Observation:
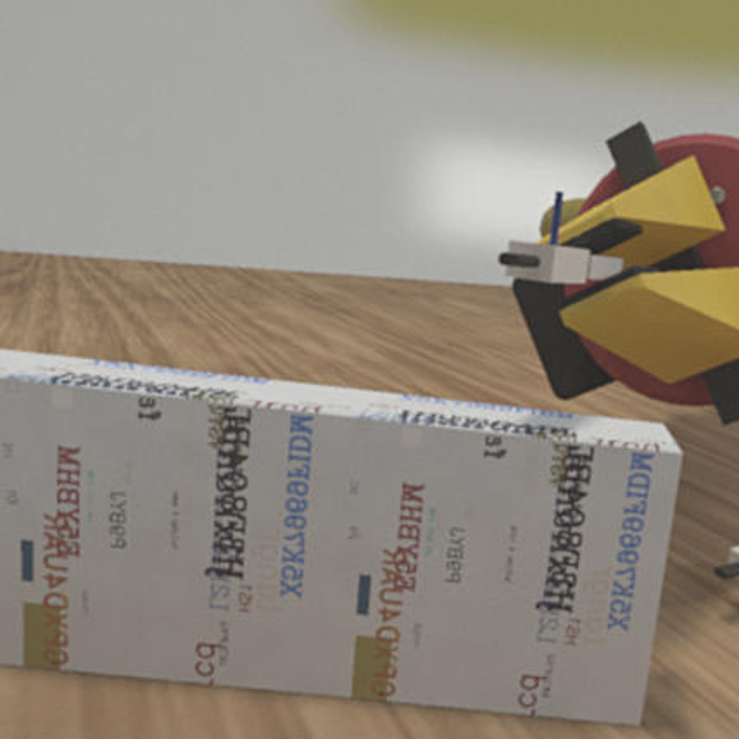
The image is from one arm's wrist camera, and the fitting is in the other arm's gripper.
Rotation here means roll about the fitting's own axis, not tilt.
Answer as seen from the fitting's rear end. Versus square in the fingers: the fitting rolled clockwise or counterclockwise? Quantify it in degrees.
31° counterclockwise
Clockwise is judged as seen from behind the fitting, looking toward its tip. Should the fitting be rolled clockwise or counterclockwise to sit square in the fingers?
Clockwise
